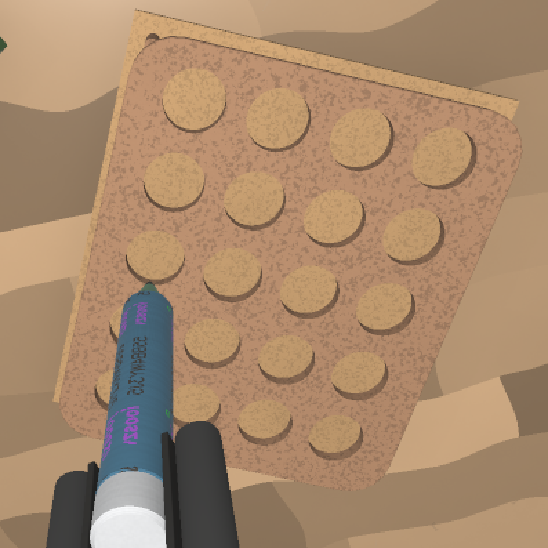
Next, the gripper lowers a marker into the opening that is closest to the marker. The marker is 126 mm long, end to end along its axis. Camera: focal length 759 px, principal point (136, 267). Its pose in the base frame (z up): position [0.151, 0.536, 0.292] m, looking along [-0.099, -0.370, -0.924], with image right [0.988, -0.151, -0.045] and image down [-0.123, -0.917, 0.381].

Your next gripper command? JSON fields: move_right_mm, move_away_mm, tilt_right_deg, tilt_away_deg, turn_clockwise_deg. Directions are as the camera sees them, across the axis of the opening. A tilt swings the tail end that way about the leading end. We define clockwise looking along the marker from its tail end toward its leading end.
{"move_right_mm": 1.3, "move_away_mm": -1.6, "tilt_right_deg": 0, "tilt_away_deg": 0, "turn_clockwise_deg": 0}
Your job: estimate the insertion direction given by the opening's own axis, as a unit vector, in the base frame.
[0.00, 0.00, -1.00]
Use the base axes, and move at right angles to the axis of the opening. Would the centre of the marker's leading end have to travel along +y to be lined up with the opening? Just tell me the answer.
yes
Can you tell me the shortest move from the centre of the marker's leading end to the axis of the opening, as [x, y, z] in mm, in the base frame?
[1.6, 1.3, 0.0]
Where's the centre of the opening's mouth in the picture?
(155, 258)
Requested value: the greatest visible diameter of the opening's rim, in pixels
59
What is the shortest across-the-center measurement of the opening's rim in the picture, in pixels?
55
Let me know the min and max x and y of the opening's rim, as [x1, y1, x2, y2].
[125, 230, 184, 285]
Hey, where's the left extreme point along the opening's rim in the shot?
(125, 256)
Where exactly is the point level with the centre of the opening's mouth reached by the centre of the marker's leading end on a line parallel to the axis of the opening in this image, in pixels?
(151, 261)
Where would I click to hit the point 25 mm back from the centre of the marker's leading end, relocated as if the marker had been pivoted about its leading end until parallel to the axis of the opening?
(147, 314)
